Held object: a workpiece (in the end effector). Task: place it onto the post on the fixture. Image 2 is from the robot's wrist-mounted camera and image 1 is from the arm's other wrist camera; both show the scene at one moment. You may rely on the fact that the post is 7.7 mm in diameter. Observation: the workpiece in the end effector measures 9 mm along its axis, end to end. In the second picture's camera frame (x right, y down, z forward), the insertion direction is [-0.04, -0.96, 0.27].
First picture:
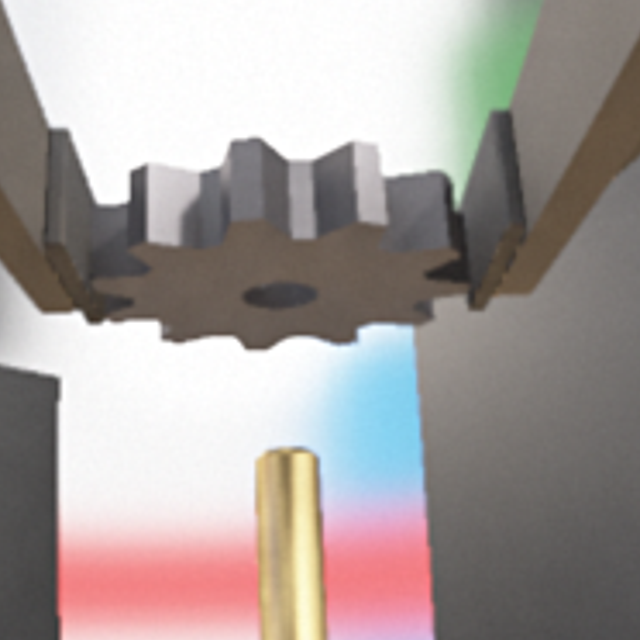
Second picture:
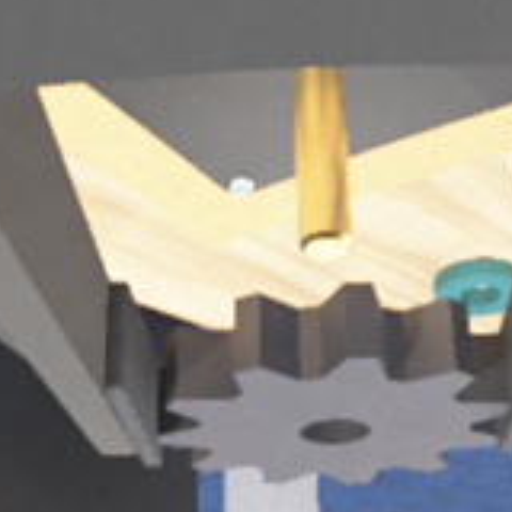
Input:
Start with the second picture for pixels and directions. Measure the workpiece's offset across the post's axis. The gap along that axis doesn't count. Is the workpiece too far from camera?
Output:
No

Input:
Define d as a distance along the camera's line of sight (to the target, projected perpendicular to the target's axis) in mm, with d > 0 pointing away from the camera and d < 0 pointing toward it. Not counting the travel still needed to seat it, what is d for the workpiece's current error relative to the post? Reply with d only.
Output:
-2
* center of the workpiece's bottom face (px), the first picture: (280, 296)
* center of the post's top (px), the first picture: (286, 451)
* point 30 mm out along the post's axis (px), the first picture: (276, 213)
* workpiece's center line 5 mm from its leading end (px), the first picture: (278, 257)
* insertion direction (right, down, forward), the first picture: [0.04, 0.96, -0.27]
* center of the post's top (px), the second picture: (326, 250)
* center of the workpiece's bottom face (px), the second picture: (331, 365)
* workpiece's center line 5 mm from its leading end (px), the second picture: (333, 400)
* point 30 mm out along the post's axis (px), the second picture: (335, 450)
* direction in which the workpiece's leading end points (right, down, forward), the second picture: [-0.04, -0.96, 0.27]
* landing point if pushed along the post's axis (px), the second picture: (326, 244)
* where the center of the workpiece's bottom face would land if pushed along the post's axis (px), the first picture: (286, 448)
